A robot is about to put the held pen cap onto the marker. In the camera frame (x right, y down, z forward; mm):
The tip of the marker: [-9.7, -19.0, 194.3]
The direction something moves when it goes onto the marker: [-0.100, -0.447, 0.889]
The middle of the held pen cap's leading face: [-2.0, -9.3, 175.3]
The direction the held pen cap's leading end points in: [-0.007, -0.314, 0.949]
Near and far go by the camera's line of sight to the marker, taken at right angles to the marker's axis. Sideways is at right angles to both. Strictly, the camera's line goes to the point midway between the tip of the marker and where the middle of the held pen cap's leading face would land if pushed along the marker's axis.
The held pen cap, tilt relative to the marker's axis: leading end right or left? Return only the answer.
right
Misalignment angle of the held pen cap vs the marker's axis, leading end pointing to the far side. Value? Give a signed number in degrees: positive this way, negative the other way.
+9.1
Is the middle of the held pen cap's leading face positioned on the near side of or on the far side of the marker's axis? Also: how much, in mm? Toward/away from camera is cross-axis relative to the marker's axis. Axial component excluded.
1.0 mm to the far side
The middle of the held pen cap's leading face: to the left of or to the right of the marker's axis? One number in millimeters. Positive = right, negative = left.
+5.4
